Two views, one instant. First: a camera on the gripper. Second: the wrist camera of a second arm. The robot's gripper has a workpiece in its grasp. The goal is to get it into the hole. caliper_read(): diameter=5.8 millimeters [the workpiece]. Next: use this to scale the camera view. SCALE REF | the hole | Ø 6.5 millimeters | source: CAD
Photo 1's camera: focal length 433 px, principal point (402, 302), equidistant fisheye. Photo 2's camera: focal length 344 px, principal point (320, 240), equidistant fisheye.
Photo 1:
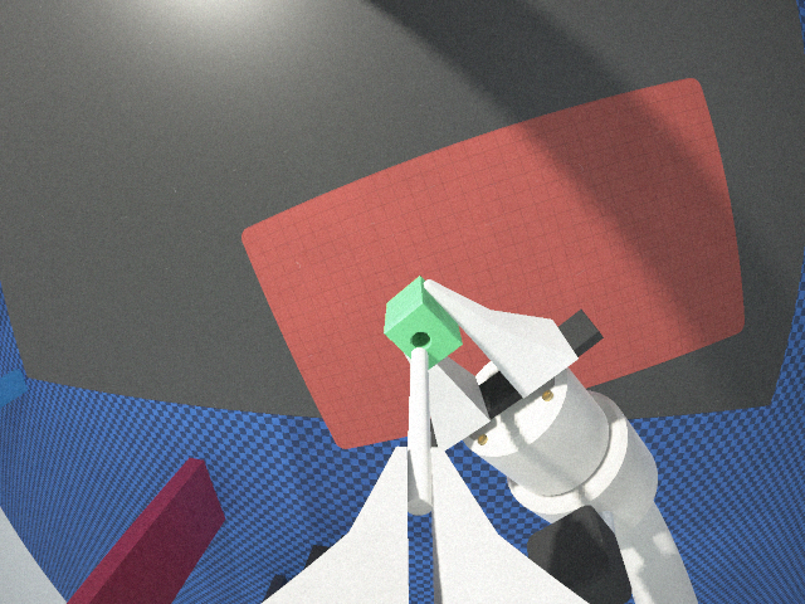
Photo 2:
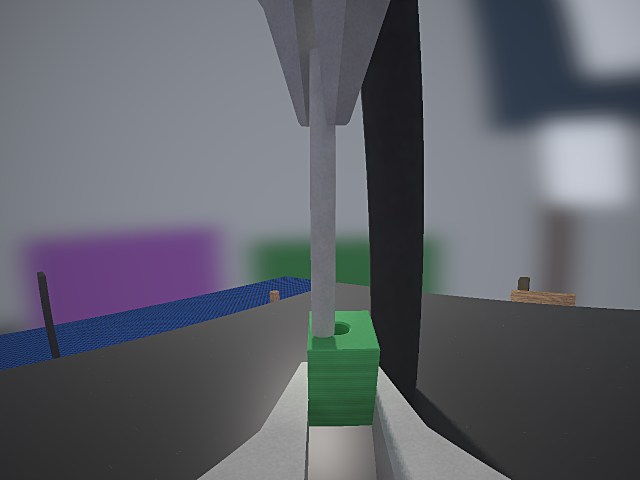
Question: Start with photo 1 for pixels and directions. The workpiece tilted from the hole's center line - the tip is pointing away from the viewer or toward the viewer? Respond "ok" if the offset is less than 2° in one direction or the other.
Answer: ok

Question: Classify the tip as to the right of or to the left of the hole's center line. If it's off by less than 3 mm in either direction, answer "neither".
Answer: neither

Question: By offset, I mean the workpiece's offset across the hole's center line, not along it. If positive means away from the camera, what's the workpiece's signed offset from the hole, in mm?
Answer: +5 mm

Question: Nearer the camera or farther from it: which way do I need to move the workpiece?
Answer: Nearer the camera.

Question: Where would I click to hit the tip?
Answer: (419, 354)

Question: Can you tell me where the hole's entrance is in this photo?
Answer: (420, 341)

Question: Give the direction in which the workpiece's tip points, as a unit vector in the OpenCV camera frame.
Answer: [0.03, -0.38, 0.92]

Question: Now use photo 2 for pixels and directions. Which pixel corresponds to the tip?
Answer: (323, 332)

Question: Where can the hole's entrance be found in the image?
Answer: (337, 327)

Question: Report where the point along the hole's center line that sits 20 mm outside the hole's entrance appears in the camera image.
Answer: (338, 255)

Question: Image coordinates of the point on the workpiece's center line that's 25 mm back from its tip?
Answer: (323, 234)

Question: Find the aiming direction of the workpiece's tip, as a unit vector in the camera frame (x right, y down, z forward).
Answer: [0.00, 0.98, 0.22]

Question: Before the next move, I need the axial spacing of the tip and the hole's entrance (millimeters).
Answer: 1

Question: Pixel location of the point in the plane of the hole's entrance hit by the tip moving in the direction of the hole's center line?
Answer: (323, 334)

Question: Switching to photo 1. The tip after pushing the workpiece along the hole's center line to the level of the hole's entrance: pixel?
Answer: (419, 353)

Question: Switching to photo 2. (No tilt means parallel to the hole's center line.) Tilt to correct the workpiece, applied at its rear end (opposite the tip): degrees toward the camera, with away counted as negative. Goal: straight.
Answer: 2°

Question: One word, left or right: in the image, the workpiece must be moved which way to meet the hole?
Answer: right

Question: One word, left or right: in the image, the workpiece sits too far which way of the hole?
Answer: left
